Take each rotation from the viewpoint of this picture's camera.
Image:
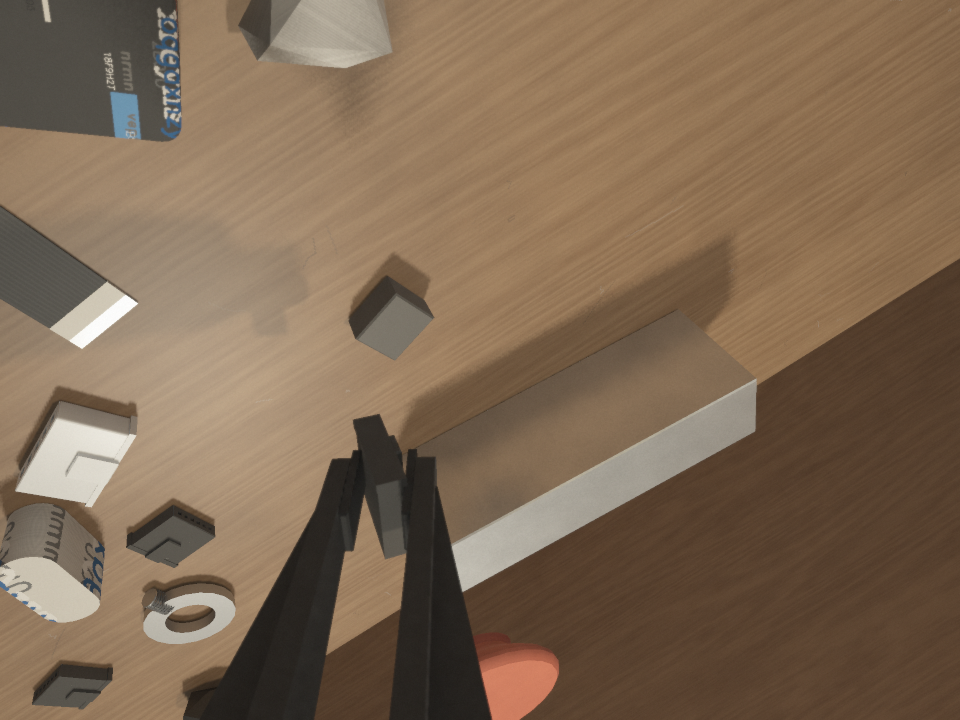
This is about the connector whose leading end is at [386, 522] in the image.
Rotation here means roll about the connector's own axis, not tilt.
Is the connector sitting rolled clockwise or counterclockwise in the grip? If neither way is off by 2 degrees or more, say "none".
counterclockwise
